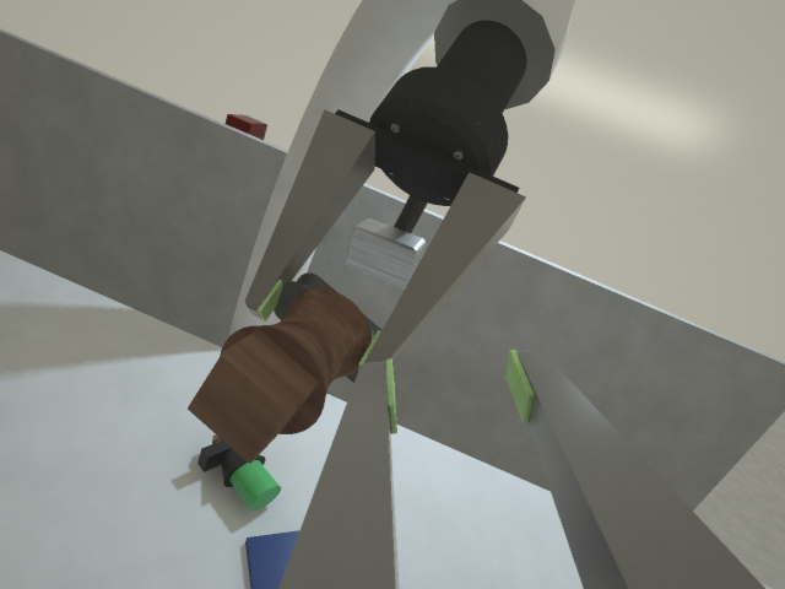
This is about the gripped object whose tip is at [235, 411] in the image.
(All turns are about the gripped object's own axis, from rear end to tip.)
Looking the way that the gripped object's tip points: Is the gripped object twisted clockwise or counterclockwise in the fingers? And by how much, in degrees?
counterclockwise, 15°
